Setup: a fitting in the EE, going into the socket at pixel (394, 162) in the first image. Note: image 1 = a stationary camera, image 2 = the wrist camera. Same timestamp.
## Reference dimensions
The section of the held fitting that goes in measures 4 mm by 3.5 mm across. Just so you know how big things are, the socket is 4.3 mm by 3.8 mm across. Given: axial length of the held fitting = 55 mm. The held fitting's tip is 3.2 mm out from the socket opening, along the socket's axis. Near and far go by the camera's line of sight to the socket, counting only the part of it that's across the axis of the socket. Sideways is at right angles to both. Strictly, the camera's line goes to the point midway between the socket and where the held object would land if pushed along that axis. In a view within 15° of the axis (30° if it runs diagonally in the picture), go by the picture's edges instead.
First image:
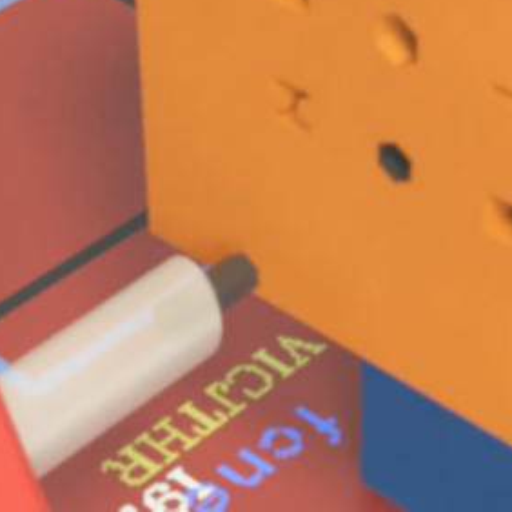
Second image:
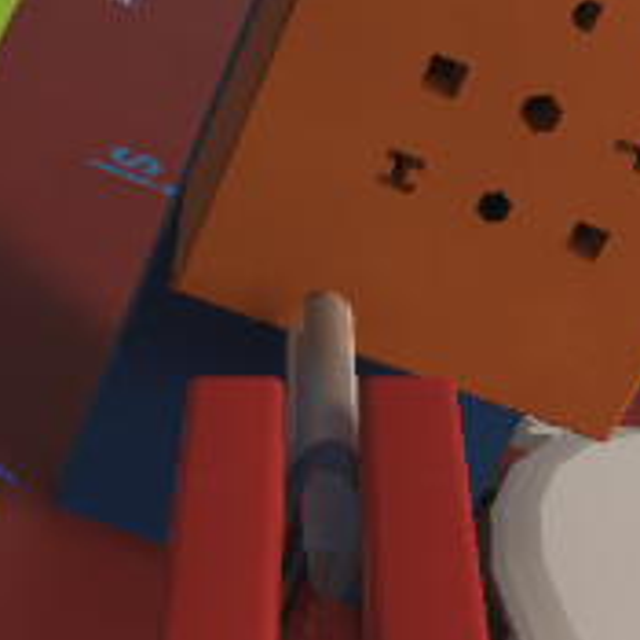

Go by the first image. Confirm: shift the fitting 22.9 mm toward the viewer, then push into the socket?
Not yet. Twist the fitting 4° clockwise, as seen from its tail end. Then make that move, and push it straight in.

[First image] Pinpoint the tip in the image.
(245, 269)

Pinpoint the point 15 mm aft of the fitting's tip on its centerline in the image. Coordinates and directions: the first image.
(120, 355)

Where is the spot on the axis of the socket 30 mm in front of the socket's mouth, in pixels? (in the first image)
(129, 345)

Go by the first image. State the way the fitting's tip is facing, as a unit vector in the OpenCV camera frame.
[0.58, -0.42, 0.69]

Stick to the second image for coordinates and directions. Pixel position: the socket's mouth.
(494, 207)

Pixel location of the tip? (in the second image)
(319, 304)

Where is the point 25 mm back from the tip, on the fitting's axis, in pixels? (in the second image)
(321, 421)

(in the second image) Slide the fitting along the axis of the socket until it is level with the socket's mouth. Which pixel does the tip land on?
(319, 291)

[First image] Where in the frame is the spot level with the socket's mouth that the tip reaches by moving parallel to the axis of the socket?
(270, 252)

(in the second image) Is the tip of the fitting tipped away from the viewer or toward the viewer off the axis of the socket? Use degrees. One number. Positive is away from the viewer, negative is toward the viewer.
0
